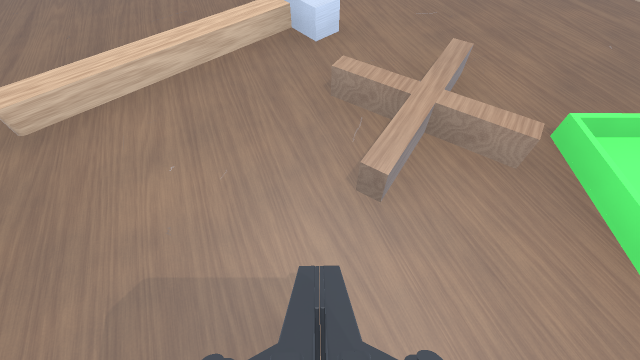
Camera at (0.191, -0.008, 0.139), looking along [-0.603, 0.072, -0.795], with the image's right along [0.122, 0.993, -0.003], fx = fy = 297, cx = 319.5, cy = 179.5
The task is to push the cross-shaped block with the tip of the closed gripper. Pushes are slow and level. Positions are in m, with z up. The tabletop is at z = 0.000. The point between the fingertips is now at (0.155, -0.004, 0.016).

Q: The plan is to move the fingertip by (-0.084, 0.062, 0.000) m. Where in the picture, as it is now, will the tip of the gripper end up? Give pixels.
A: (407, 134)

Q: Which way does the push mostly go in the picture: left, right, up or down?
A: up

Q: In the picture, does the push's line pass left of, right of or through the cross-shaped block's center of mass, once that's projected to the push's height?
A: Through it

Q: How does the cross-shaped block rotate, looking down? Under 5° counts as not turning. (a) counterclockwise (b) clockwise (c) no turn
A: c

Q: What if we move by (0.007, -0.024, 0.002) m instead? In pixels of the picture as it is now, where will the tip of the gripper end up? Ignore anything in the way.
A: (257, 318)

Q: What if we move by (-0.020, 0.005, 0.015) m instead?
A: (326, 230)
